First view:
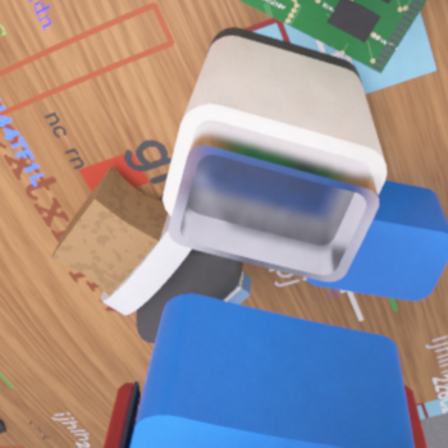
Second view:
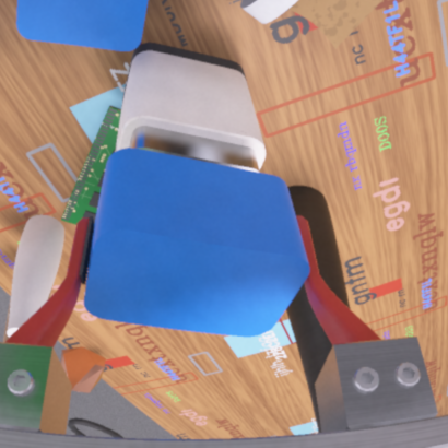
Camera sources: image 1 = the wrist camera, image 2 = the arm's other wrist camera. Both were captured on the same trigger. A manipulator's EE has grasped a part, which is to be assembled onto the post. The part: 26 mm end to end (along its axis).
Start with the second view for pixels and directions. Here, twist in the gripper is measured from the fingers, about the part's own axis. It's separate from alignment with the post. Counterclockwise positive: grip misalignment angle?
-16°

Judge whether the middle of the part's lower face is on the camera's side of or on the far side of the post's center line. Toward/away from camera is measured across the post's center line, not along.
Camera's side

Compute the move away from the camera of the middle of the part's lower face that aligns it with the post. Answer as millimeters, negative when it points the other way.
17.0
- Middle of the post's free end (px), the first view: (271, 219)
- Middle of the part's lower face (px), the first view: (269, 366)
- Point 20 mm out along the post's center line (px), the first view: (268, 282)
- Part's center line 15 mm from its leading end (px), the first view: (266, 429)
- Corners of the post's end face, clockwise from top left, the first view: (190, 140), (385, 193), (340, 285), (164, 241)
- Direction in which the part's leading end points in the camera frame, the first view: [0.03, -0.44, 0.90]
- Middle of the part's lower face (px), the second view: (189, 208)
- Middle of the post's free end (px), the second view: (188, 191)
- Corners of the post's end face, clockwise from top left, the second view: (132, 144), (264, 171), (237, 230), (116, 210)
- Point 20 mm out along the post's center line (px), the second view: (191, 236)
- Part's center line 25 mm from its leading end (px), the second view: (193, 286)
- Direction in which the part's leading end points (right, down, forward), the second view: [-0.03, -0.62, 0.78]
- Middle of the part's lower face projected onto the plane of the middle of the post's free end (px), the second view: (186, 147)
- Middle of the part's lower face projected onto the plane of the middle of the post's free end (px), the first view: (272, 279)

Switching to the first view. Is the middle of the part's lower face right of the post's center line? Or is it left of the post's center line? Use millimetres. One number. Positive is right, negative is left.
0.8
